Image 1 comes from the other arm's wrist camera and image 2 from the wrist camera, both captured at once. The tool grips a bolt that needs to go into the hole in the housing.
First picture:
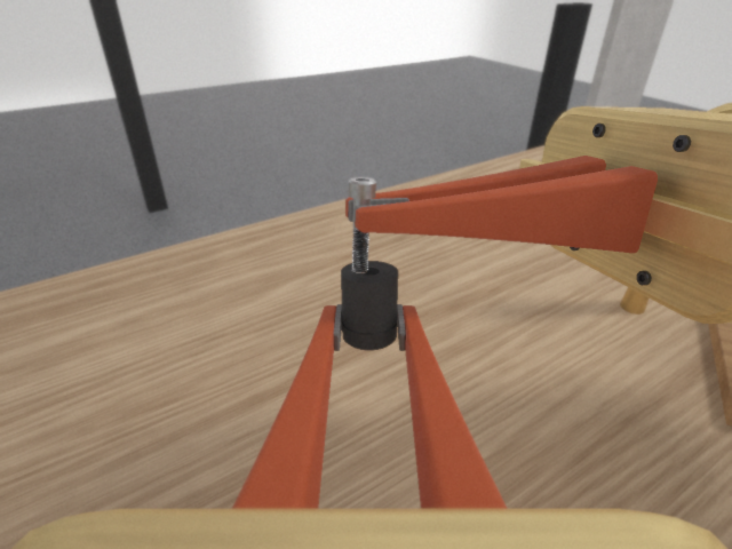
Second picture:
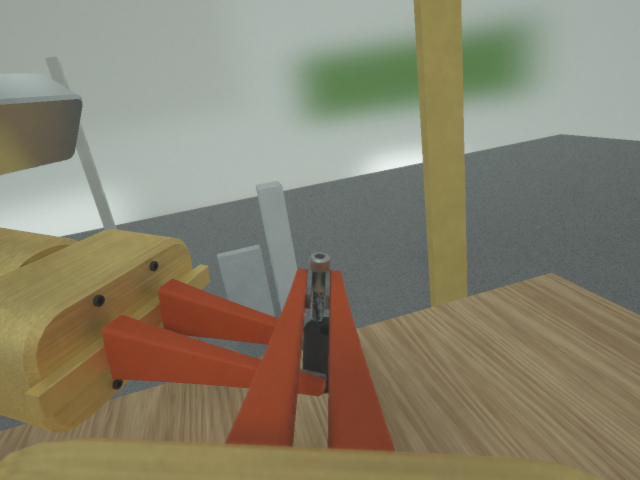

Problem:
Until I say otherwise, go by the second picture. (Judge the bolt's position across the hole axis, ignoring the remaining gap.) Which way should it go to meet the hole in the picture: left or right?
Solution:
Right

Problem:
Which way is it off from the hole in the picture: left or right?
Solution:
Left

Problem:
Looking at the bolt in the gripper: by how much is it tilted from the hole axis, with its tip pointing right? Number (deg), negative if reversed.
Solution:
0

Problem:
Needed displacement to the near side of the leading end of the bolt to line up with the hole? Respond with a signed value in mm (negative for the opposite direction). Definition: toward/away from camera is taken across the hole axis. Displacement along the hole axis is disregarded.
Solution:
4.3

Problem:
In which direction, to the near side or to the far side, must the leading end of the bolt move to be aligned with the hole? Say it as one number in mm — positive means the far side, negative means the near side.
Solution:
-4.3

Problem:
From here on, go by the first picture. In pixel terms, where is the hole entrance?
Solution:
(369, 271)

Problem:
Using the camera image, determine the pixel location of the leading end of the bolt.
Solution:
(359, 270)

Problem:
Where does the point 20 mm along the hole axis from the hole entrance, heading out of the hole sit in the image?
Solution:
(369, 209)

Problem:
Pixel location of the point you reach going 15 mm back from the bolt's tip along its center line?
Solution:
(361, 223)

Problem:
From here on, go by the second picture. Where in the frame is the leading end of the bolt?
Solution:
(316, 318)

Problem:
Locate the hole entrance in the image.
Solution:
(327, 330)

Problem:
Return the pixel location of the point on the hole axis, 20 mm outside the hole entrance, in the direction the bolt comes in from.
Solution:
(329, 285)

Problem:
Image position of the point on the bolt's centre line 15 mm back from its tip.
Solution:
(318, 285)

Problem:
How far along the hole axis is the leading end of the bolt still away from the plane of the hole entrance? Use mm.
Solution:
2.4 mm

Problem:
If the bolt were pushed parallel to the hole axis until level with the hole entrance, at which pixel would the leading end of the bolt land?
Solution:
(316, 323)

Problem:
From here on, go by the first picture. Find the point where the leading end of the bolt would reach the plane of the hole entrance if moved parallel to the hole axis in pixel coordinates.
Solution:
(360, 278)

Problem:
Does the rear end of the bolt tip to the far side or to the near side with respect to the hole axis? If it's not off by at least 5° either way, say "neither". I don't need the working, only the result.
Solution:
neither

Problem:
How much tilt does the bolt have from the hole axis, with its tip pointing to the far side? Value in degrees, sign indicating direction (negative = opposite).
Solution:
-1
